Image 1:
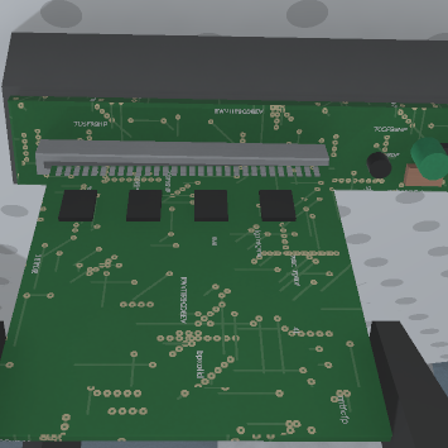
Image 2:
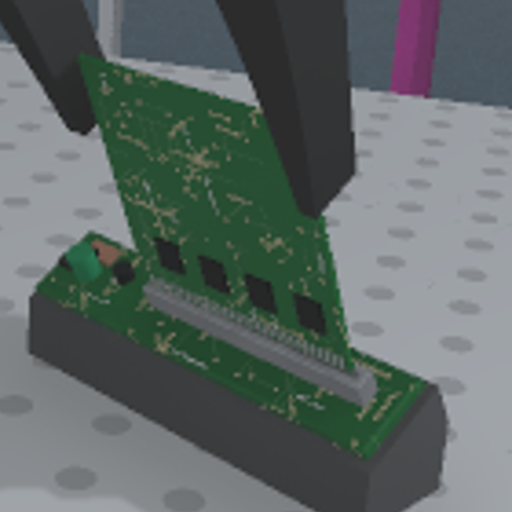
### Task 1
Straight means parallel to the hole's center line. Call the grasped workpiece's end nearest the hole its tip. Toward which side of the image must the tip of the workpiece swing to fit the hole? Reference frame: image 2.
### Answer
Right
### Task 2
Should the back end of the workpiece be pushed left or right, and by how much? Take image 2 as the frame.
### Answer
Left, 6°
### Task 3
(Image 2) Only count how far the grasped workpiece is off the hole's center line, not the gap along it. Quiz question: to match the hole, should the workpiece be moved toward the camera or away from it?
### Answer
Toward it
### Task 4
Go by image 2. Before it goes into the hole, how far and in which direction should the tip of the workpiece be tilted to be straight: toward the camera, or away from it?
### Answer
4° away from the camera
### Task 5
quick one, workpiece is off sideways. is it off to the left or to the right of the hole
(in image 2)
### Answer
to the left
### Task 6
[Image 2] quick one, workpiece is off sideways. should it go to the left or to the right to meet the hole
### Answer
to the right
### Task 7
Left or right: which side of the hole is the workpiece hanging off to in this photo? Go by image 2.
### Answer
left
